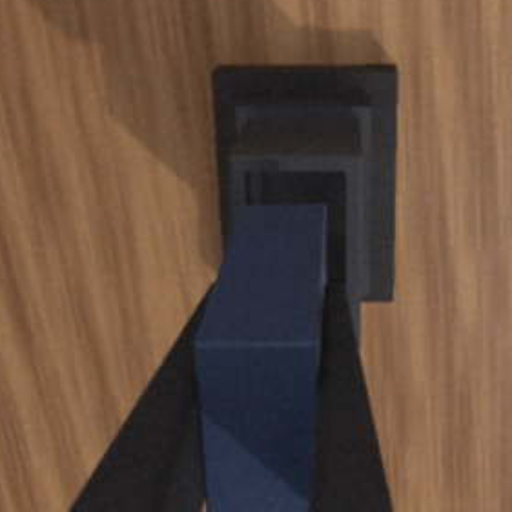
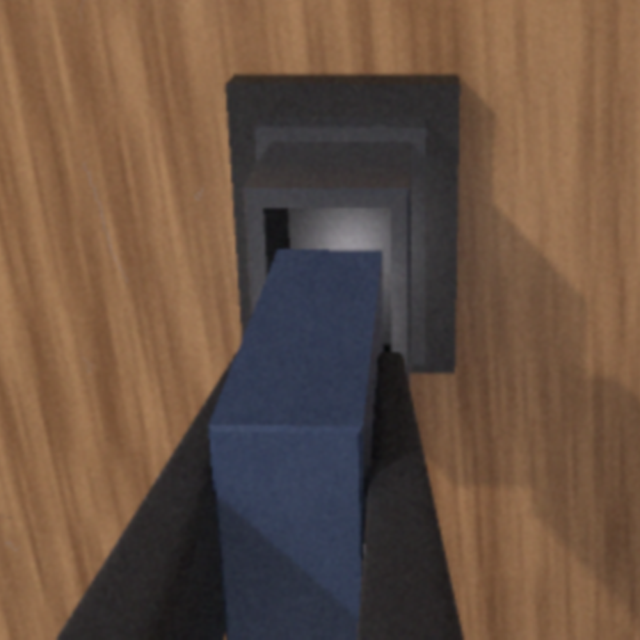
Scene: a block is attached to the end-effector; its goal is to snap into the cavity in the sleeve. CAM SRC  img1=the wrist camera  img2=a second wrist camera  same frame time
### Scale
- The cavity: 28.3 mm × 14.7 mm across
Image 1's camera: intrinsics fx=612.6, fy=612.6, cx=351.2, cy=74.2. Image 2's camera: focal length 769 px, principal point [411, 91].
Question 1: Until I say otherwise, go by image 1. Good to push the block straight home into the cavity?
Yes. It's lined up and straight, so push it straight in.
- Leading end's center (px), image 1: [286, 284]
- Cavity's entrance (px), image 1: [297, 258]
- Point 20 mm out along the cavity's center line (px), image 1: [283, 349]
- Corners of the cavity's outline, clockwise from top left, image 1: [244, 171], [346, 170], [346, 338], [252, 339]
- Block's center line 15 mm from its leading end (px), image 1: [274, 359]
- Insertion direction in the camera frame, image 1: [0.00, -0.25, 0.97]
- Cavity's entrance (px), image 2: [330, 317]
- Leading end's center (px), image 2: [333, 349]
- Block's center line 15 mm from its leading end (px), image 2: [315, 444]
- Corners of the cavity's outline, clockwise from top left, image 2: [263, 208], [390, 208], [392, 419], [274, 418]
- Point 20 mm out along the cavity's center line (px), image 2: [307, 432]
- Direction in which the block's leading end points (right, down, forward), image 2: [0.01, -0.26, 0.96]
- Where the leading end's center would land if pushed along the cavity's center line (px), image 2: [339, 317]
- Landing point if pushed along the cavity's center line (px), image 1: [290, 258]
